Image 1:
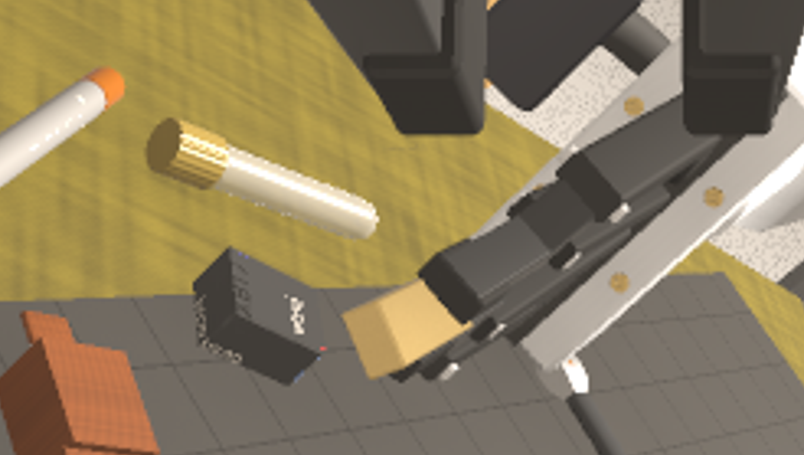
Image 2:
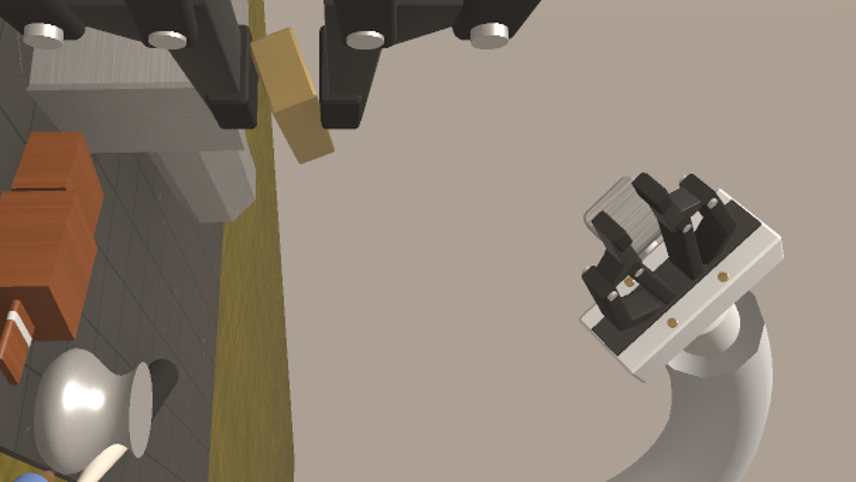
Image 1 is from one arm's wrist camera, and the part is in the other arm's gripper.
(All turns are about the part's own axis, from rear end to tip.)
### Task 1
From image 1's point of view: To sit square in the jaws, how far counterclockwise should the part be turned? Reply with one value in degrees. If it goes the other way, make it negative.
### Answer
20

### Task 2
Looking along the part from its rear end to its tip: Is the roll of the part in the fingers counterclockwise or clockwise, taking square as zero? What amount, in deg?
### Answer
20° counterclockwise

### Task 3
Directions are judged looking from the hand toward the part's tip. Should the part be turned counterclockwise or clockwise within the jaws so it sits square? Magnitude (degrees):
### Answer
20° clockwise

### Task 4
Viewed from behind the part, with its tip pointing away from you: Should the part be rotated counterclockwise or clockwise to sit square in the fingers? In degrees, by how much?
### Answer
20° clockwise
